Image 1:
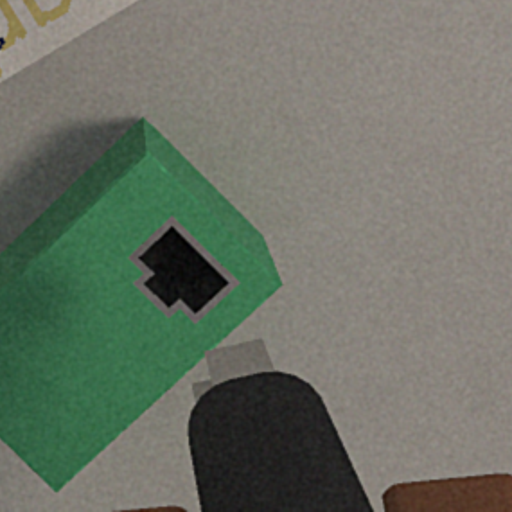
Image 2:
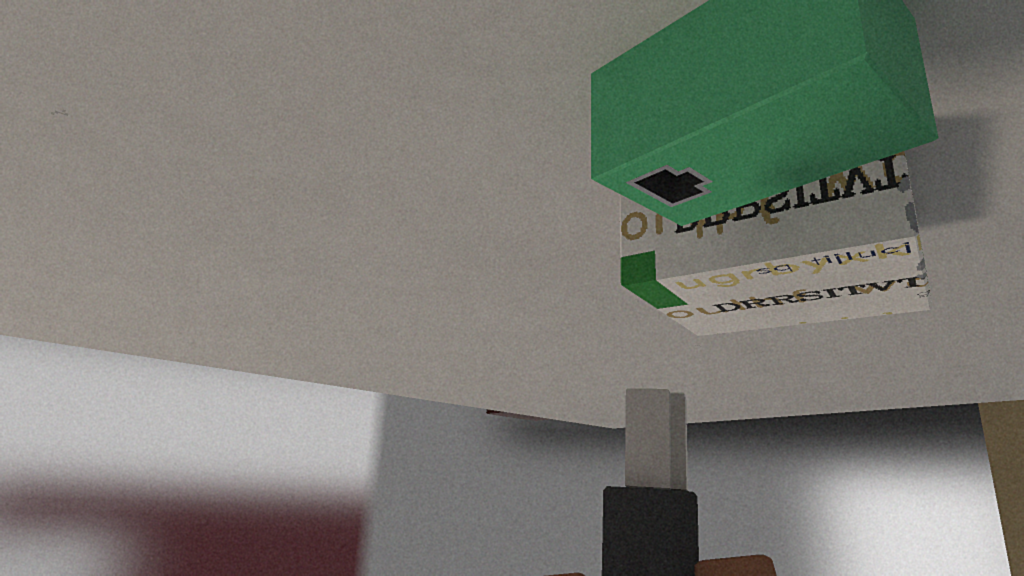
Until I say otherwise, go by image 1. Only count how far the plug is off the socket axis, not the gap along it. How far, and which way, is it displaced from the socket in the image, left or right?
4.4 mm right

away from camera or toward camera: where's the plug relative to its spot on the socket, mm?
away from camera, 1.2 mm

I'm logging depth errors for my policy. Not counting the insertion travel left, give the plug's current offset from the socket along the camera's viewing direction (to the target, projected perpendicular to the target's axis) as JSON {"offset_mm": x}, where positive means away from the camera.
{"offset_mm": 1.2}

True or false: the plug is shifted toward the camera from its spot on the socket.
False

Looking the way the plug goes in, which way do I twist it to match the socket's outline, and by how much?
Counterclockwise, 31°

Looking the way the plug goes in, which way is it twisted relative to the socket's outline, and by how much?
Clockwise, 31°

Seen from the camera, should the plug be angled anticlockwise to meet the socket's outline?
Yes

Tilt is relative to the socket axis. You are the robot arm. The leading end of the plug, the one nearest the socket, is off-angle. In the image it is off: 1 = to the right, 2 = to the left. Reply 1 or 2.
2

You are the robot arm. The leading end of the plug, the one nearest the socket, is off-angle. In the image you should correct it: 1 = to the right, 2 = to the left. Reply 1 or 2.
1

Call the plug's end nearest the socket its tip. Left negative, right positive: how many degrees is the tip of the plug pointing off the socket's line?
-2°
